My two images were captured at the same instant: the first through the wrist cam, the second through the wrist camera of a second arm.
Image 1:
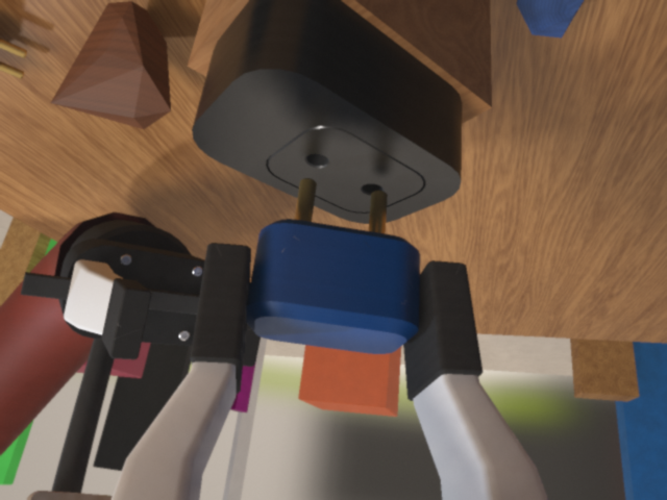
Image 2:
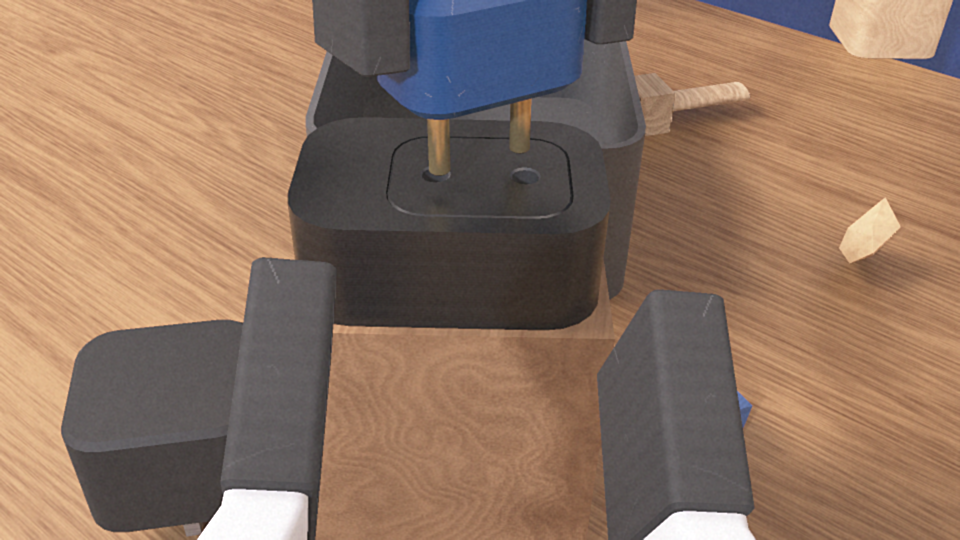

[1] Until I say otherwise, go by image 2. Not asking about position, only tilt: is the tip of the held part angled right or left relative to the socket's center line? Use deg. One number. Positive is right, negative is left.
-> +1.1
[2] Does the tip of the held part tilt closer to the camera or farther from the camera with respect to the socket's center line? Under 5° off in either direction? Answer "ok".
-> ok
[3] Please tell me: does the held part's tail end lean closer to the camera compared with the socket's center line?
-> No
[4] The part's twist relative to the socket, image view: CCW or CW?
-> CCW
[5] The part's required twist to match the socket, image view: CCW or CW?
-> CW
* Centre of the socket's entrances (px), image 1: (345, 176)
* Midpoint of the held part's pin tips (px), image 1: (344, 187)
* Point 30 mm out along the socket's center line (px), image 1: (333, 282)
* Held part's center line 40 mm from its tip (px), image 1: (328, 335)
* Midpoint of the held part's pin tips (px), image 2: (480, 160)
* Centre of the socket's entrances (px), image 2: (480, 174)
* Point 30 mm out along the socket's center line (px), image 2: (483, 42)
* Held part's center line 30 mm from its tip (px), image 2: (480, 22)
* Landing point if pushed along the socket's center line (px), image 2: (480, 175)
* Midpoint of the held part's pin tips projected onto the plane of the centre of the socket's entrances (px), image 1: (345, 176)
